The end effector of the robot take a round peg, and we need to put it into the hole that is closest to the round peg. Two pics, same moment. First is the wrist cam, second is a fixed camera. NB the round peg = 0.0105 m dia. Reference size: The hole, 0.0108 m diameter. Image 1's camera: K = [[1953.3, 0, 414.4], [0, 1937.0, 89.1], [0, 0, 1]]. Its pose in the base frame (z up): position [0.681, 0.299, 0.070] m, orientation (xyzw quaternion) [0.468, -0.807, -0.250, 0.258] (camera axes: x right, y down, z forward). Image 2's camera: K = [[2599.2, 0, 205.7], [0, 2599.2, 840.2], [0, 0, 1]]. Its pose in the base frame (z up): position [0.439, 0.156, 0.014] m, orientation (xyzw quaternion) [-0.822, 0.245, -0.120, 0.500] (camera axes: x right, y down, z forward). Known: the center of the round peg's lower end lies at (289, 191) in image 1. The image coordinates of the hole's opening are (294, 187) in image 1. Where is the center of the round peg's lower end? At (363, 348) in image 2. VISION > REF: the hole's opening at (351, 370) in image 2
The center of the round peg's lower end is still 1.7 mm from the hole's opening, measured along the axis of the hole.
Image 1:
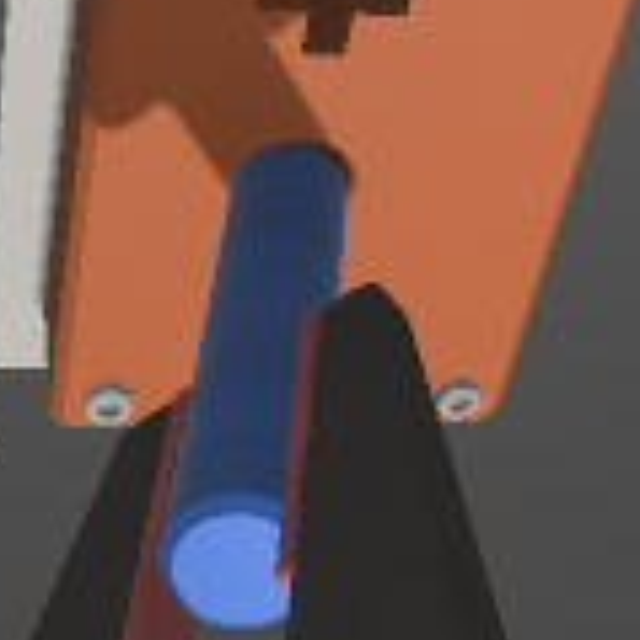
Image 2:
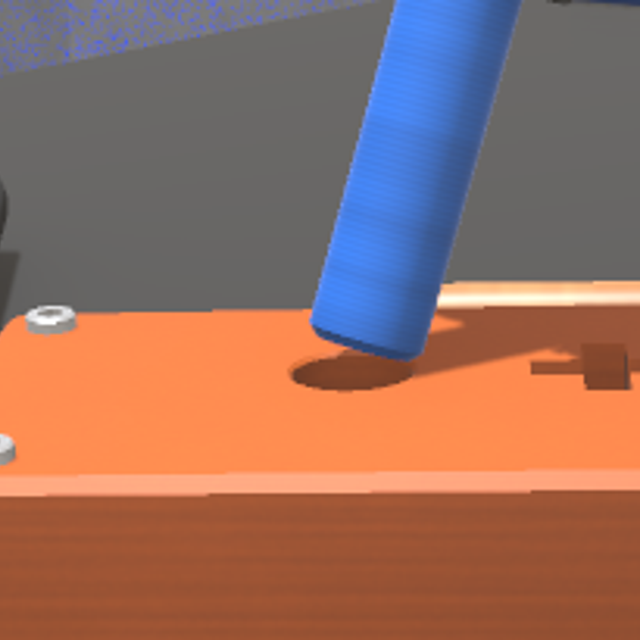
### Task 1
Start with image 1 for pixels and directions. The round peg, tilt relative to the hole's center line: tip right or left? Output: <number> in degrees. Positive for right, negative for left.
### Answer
8

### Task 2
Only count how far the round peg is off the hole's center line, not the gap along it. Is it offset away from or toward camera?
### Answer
Toward

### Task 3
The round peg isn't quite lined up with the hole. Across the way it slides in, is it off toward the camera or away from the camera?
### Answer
toward

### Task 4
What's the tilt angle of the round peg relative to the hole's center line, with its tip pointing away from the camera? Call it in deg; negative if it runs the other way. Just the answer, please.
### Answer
20

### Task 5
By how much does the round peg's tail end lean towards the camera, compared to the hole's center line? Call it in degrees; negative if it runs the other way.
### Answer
20
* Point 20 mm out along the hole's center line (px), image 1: (327, 348)
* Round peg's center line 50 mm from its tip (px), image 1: (246, 513)
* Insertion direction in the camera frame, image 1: [-0.18, -0.65, 0.74]
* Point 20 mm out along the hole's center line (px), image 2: (347, 142)
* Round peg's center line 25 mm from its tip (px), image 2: (441, 63)
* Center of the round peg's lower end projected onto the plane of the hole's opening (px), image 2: (363, 366)
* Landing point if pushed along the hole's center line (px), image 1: (287, 179)
